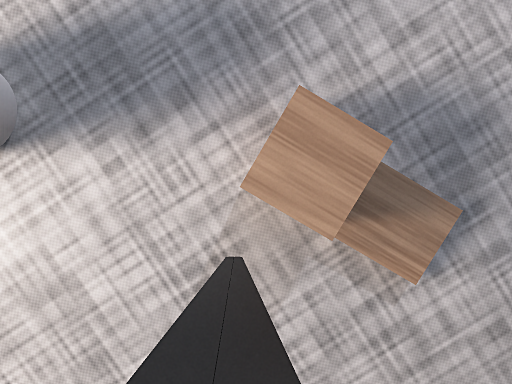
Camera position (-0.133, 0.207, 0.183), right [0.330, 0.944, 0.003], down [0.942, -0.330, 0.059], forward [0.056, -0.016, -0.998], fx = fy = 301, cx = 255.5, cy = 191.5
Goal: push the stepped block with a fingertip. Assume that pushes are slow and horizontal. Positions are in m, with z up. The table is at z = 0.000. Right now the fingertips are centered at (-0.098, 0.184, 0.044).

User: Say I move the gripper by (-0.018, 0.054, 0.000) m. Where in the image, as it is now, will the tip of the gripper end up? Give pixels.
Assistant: (331, 187)

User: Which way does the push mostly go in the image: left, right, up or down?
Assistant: right

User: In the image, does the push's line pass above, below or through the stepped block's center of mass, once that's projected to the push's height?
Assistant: Through it

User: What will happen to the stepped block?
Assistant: It slides along with almost no turn.
